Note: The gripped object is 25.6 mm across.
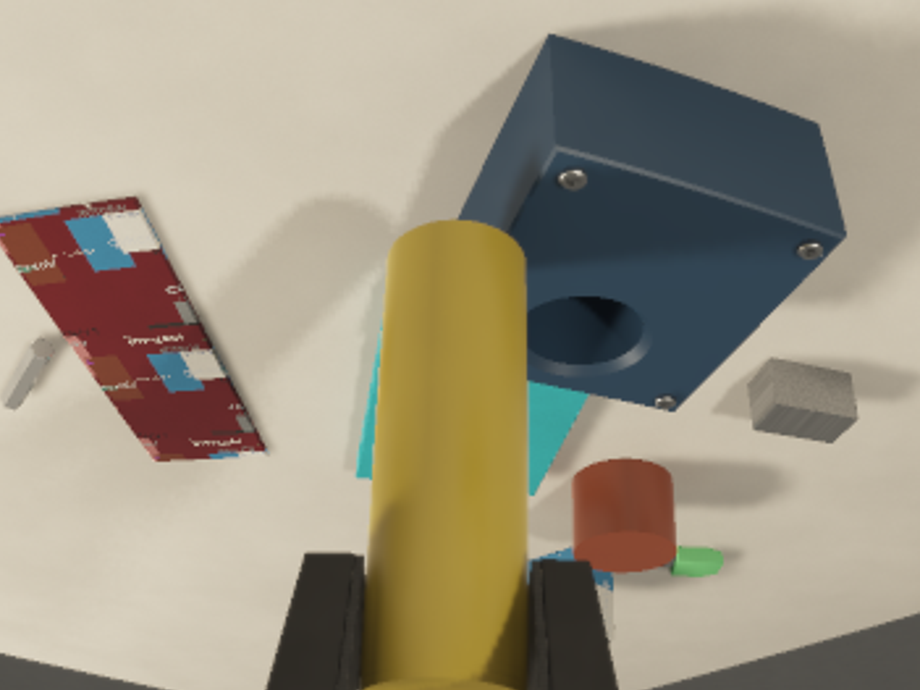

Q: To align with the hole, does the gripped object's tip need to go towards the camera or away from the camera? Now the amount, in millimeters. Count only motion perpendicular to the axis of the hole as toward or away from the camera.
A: 35.1 mm away
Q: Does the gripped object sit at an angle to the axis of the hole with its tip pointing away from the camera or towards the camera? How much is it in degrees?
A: 0°
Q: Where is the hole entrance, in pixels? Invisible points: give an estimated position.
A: (582, 338)
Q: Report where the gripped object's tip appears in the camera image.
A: (456, 264)
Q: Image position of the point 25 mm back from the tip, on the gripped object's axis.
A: (453, 376)
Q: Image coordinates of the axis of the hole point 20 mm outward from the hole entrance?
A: (585, 417)
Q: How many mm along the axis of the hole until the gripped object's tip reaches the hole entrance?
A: 7.4 mm
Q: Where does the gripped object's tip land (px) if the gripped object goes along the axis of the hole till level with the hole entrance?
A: (457, 234)
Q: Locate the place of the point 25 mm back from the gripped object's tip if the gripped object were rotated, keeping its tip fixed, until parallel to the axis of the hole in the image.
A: (453, 376)
